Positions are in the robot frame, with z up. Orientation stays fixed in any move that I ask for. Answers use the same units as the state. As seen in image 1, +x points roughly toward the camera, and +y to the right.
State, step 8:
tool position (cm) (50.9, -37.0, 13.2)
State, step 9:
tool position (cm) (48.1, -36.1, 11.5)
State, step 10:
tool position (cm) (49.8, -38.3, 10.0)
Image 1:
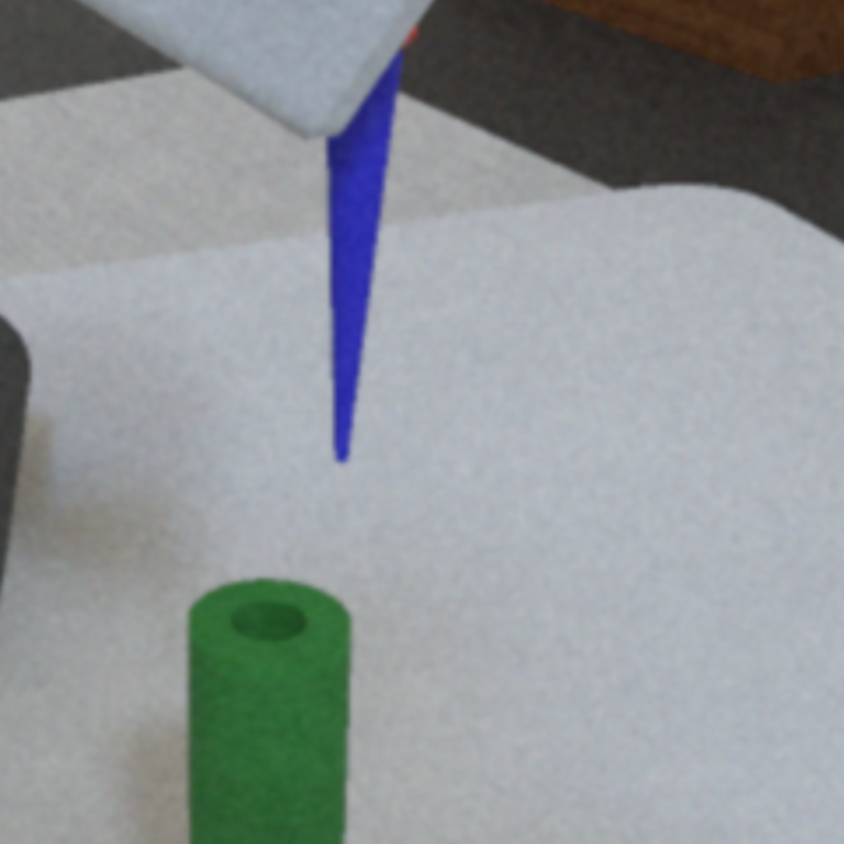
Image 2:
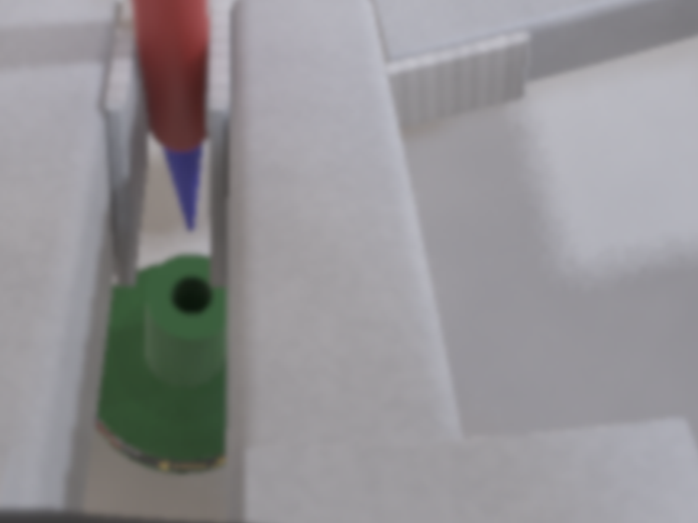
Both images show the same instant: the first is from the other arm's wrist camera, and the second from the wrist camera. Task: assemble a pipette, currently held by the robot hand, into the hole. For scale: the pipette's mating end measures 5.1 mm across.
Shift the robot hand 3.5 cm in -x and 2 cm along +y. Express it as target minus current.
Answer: (-3.5, 2.0, 0.0)
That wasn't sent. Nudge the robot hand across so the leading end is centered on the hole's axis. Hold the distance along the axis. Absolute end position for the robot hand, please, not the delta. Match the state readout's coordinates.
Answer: (49.8, -38.8, 10.0)
